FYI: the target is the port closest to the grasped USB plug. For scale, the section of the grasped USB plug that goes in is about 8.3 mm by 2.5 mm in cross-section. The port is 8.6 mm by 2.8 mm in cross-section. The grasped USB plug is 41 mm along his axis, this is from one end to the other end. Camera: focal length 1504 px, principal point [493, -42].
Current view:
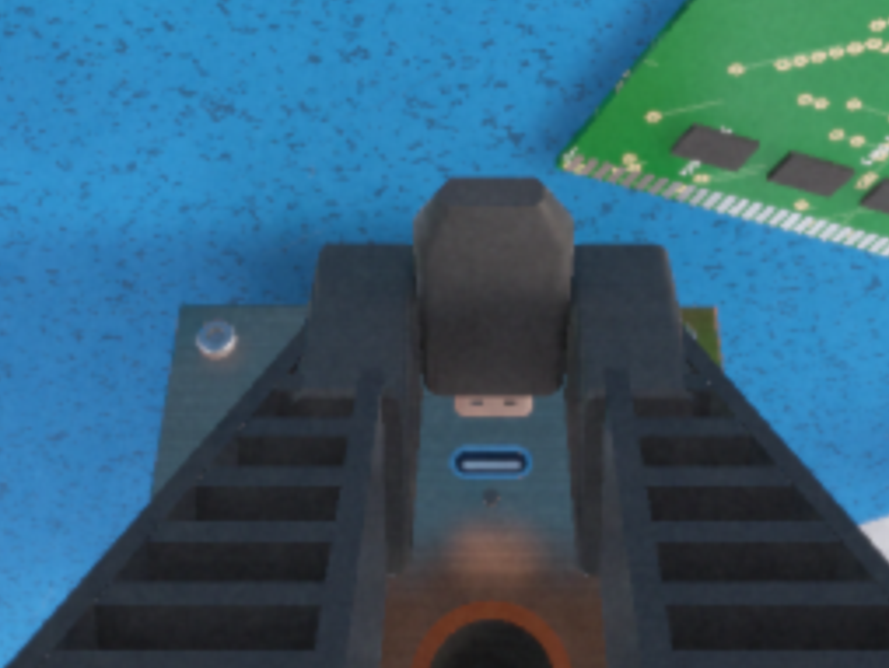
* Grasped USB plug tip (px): [493, 406]
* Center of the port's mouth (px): [491, 462]
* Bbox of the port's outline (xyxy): [455, 450, 527, 474]
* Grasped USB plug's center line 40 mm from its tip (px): [493, 200]
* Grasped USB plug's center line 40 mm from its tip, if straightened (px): [496, 199]
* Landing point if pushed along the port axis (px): [492, 476]

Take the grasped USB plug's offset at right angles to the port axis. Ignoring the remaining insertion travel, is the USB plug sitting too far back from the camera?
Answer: No.

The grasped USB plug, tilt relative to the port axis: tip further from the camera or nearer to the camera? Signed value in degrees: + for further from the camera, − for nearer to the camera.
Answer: +0.1

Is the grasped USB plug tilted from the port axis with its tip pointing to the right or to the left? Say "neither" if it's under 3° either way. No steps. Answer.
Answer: neither
